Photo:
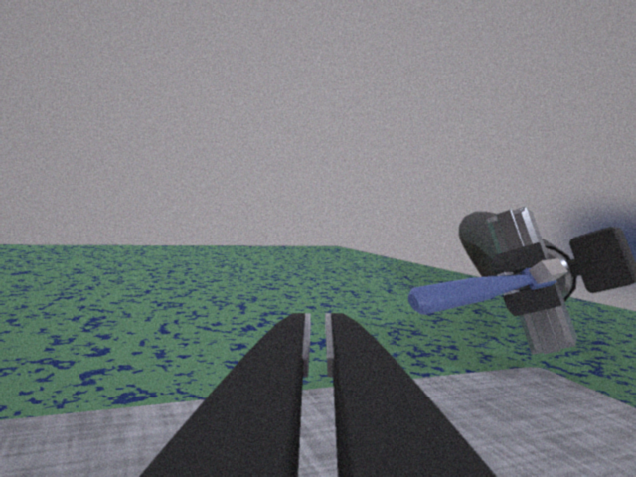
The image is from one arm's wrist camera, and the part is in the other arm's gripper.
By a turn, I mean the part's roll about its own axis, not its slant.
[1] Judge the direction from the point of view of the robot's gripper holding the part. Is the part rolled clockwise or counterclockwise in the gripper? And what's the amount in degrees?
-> Clockwise, 18.0°
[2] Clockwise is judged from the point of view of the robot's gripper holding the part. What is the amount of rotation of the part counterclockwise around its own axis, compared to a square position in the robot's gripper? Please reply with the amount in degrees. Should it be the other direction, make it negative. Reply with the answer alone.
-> -18.0
